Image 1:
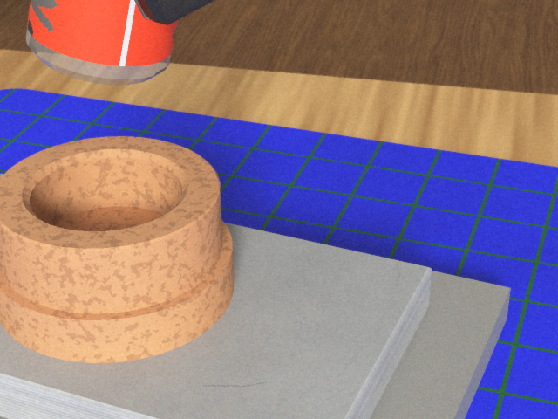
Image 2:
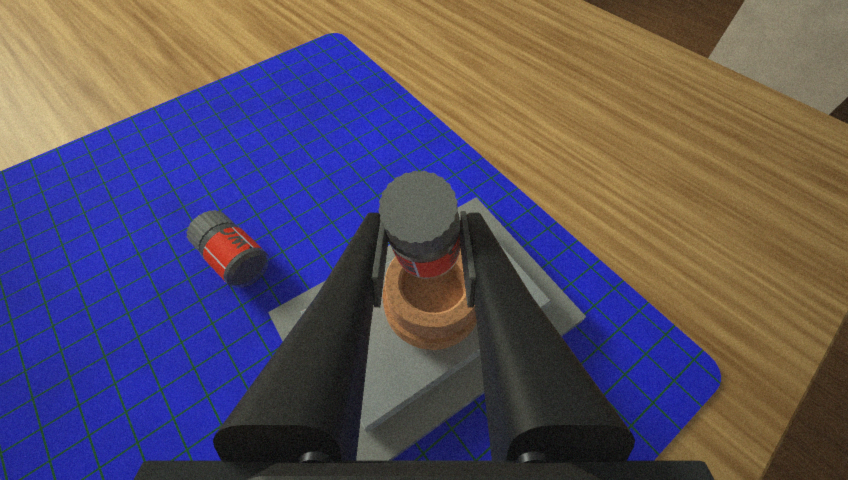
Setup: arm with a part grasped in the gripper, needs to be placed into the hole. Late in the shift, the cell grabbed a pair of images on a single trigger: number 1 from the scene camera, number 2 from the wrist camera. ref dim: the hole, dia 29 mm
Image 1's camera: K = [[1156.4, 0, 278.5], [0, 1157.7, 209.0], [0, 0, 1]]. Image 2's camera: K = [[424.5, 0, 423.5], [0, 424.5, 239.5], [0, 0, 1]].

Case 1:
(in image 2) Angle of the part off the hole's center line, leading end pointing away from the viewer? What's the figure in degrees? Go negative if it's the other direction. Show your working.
Leading end at (428, 249)
30 mm back along its center line: (421, 219)
If it were straight, that would be at (428, 202)
The difference has a component of 16.0 px toward the viewer
At about 2.47 px/mm, that's 16.0 / 2.47 = 6.5 mm
Its back end leans asin(6.5 / 30) = 13° that way, so its leading end points away from the viewer
So: 13

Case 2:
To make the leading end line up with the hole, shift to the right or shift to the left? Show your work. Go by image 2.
Leading end at (428, 249), hole at (433, 281)
Gap along the axis ≈ 27.4 mm
Pushed straight in, it lands at (427, 280)
Its miss has a component of 5.7 px to the left
Scale that way ≈ 2.24 px/mm
Offset = 5.7 / 2.24 = 2.5 mm
So: right

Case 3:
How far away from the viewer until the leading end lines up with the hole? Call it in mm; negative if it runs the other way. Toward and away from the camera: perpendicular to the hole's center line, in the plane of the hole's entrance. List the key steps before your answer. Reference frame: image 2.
Image 2: leading end at (428, 249), hole at (433, 281)
Image 1: leading end at (97, 59), hole at (105, 187)
Let g be the gap along the axis, d the offset away from image 2's camera, and s the offset to the right in image 2
s ≈ -2.5 mm
In image 2 it looks 12.5 mm out along the axis: 0.45 g + 0.9 d + 0.01 s = 12.5
In image 1 it looks 22.7 mm out along the axis: 0.87 g - 0.18 d + 0.46 s = 22.7
Solving: g = 27.5 mm, d = 0.2 mm
So: -0.2
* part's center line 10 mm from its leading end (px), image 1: (105, 5)
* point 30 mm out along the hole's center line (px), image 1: (91, 40)
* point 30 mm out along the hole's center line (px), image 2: (434, 246)
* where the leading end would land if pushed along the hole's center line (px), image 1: (109, 193)

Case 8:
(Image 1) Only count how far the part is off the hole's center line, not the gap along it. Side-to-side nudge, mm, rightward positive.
-0.6 mm

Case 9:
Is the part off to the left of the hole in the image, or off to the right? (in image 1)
It's off to the right.
